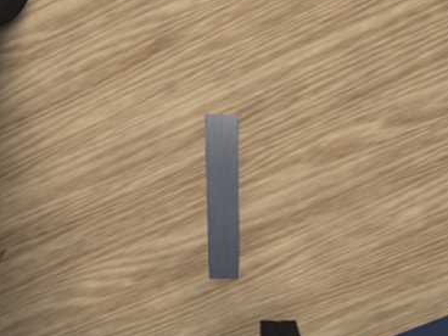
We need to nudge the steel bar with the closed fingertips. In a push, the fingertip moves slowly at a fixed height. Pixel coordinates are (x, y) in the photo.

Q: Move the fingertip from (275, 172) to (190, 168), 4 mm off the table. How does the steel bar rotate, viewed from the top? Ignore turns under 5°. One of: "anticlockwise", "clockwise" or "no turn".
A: anticlockwise

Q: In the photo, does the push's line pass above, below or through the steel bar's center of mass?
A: Above it

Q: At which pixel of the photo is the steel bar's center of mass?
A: (223, 199)

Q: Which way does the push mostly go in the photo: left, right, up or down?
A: left
